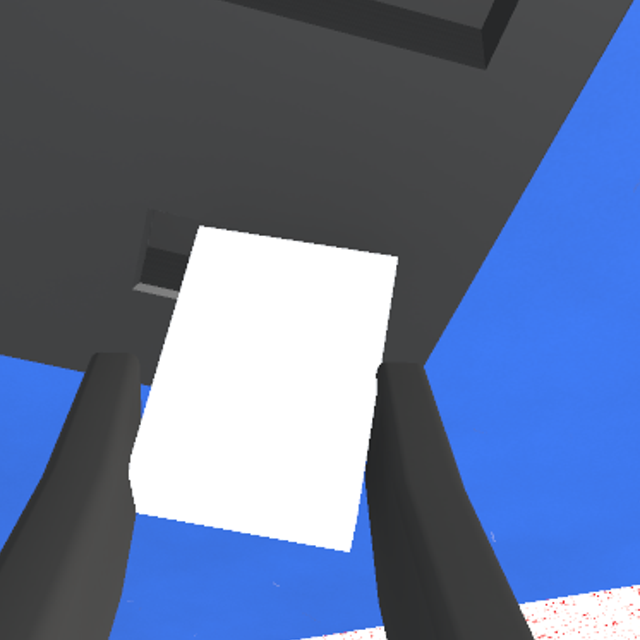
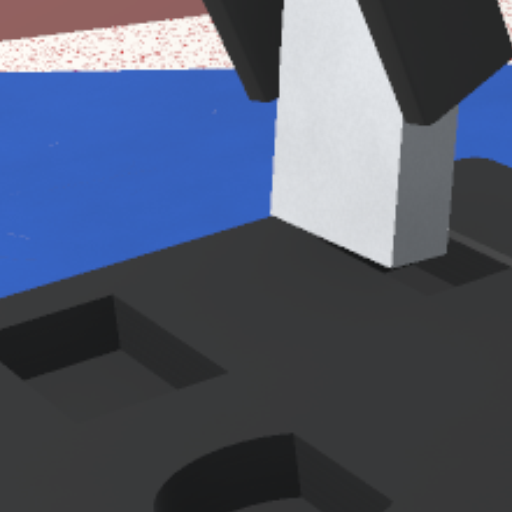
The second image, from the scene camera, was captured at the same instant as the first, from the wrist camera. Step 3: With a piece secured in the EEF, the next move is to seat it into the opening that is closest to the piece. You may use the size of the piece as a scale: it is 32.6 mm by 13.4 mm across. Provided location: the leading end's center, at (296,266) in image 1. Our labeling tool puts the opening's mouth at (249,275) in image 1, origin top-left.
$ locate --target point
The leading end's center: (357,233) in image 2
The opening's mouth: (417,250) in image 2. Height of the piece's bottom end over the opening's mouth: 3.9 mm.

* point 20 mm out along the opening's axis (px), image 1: (238,362)
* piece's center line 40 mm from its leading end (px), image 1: (248,480)
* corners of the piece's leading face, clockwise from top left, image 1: (199,225), (398,257), (388,305), (203,275)
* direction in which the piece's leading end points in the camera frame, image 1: [0.19, -0.83, 0.52]
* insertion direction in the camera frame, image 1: [0.08, -0.77, 0.64]
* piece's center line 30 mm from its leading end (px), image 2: (368,73)
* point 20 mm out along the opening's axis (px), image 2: (405,145)
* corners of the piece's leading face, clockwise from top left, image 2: (270,214), (325,201), (446,253), (391,268)
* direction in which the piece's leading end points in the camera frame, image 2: [-0.08, 0.97, 0.21]
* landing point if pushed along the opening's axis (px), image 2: (359,254)
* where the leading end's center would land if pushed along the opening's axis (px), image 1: (297,250)

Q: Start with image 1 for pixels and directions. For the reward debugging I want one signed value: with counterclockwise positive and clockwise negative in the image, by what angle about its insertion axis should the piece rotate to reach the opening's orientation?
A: -12°

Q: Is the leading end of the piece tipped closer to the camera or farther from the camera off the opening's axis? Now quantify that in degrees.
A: closer, 8°

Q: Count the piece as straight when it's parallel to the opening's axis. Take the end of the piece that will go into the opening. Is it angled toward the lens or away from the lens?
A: Toward the lens

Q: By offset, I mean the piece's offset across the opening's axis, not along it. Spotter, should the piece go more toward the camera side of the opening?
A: No

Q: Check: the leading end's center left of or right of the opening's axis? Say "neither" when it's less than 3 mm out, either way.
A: right

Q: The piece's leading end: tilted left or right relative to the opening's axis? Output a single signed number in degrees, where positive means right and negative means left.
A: 6

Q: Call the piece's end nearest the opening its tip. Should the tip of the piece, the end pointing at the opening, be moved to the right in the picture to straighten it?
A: No

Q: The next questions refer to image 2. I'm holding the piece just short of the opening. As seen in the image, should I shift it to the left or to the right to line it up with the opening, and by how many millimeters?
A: To the right, 10.4 mm
